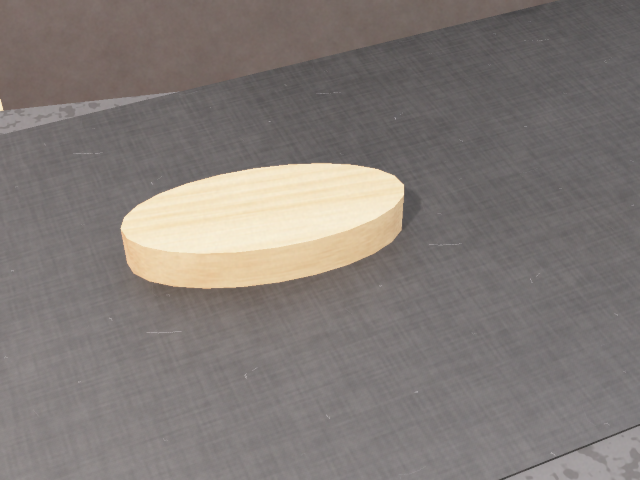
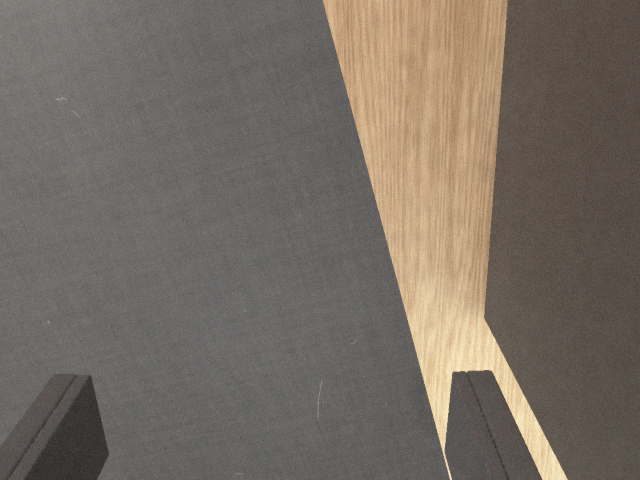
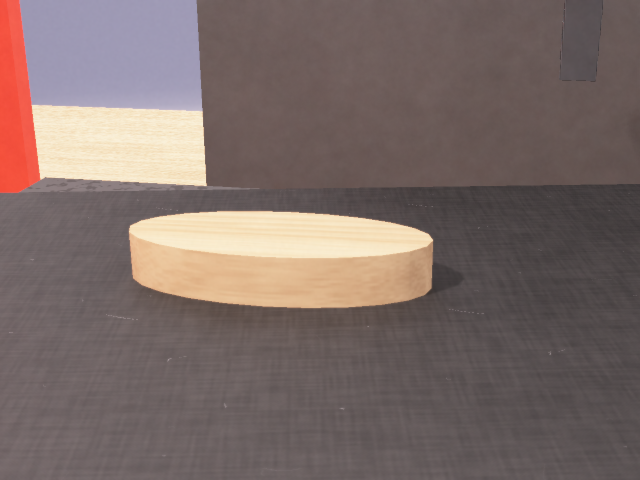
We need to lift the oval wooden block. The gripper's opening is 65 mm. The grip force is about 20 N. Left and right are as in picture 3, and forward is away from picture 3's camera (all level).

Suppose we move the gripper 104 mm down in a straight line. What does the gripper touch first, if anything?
The table
